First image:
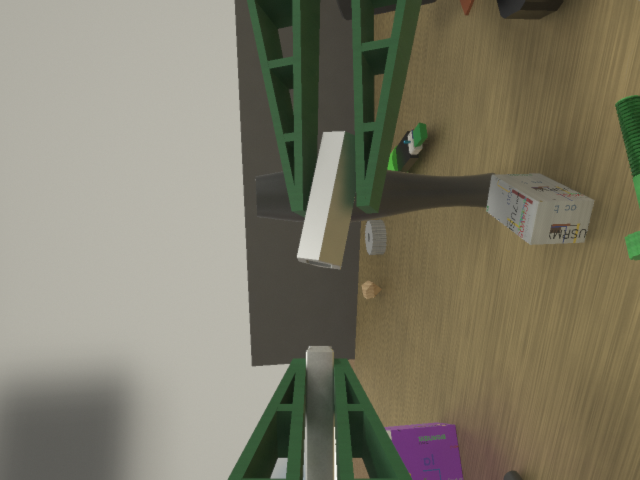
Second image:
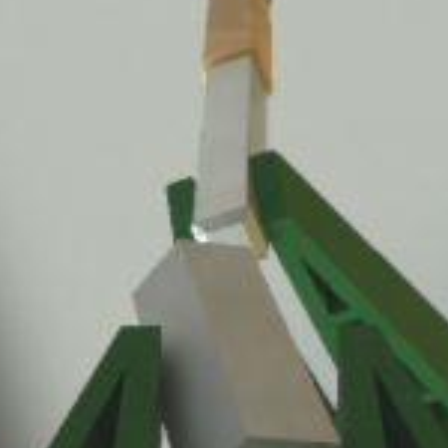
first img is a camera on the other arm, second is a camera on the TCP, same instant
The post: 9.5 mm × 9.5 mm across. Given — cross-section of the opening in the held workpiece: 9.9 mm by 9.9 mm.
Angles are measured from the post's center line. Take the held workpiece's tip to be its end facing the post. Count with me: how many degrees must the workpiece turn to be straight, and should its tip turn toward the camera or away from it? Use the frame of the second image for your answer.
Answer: 4 degrees, toward the camera.
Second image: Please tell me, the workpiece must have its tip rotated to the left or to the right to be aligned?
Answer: To the right.
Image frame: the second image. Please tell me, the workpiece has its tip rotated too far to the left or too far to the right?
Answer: Too far to the left.
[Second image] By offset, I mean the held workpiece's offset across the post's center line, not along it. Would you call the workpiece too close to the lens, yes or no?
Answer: Yes
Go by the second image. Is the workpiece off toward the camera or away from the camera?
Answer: toward the camera
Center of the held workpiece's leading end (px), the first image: [319, 264]
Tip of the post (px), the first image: [320, 346]
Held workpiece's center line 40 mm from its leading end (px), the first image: [339, 163]
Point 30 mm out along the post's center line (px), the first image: [320, 260]
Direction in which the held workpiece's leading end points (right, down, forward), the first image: [-0.20, 0.97, -0.16]
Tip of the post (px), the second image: [230, 245]
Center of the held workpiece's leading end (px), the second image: [203, 300]
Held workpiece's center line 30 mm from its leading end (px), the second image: [244, 416]
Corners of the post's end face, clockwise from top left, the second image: [197, 231], [245, 215], [263, 259], [215, 275]
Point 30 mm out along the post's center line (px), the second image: [226, 351]
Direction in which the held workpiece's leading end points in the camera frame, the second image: [-0.18, -0.24, 0.96]
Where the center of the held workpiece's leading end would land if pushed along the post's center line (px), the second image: [210, 201]
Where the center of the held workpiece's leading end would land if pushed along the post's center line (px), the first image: [319, 345]
